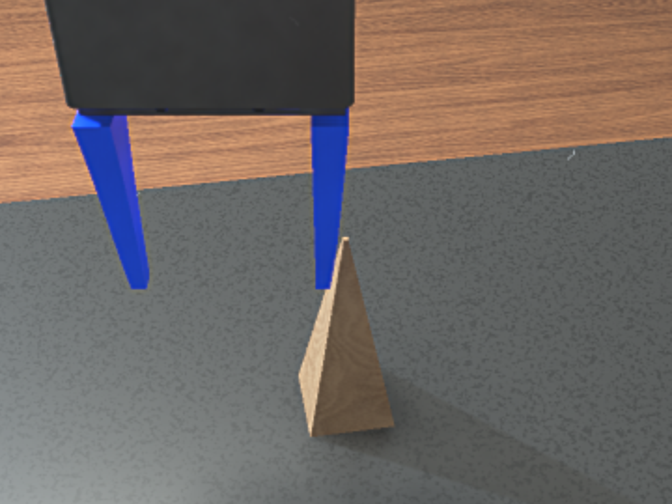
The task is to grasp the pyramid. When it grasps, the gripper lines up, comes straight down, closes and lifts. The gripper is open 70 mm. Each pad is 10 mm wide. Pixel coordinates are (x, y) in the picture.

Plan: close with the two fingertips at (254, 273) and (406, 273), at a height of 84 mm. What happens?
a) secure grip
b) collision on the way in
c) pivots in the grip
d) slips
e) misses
a
